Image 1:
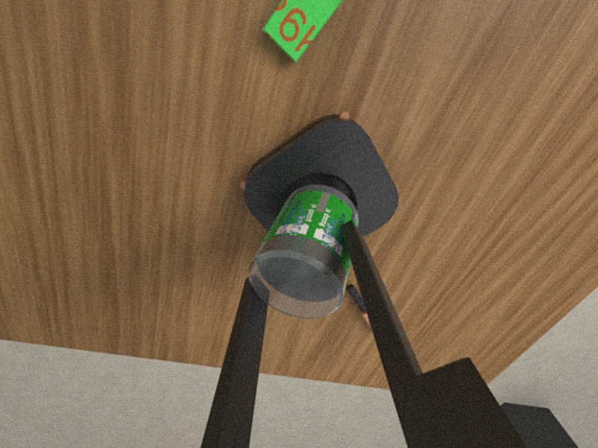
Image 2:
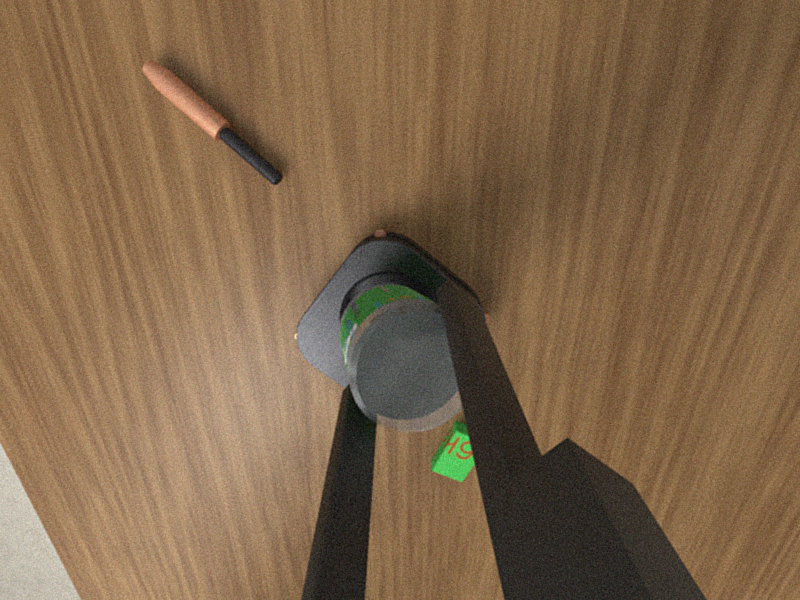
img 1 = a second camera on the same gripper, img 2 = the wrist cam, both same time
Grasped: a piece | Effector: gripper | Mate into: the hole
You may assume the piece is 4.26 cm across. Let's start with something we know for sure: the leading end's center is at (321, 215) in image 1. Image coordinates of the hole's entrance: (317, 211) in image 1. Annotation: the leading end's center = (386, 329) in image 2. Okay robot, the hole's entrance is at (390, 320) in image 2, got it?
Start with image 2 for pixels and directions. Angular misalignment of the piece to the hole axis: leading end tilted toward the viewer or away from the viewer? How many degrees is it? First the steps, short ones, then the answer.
Leading end at (386, 329)
50 mm back along its center line: (413, 365)
If it were straight, that would be at (371, 398)
The difference has a component of 34.9 px toward the viewer
At about 2.56 px/mm, that's 34.9 / 2.56 = 13.6 mm
Its back end leans asin(13.6 / 50) = 16° that way, so its leading end points away from the viewer
=> 16° away

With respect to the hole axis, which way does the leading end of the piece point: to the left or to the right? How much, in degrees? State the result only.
13° left

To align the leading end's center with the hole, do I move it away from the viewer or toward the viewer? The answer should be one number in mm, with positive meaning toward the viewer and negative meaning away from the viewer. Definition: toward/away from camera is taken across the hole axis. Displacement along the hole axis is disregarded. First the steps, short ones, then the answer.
Image 2: leading end at (386, 329), hole at (390, 320)
Image 1: leading end at (321, 215), hole at (317, 211)
Let g be the gap along the axis, d the offset away from image 2's camera, and s the offset to the right in image 2
s ≈ -0.8 mm
In image 2 it looks 4.5 mm out along the axis: 0.44 g + 0.9 d = 4.5
In image 1 it looks 2.9 mm out along the axis: 0.49 g - 0.63 d - 0.6 s = 2.9
Solving: g = 7.0 mm, d = 1.6 mm
=> 1.6
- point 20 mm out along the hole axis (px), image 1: (321, 229)
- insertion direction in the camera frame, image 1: [-0.06, -0.51, 0.86]
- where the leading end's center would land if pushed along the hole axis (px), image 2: (388, 322)
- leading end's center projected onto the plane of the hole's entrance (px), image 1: (319, 209)
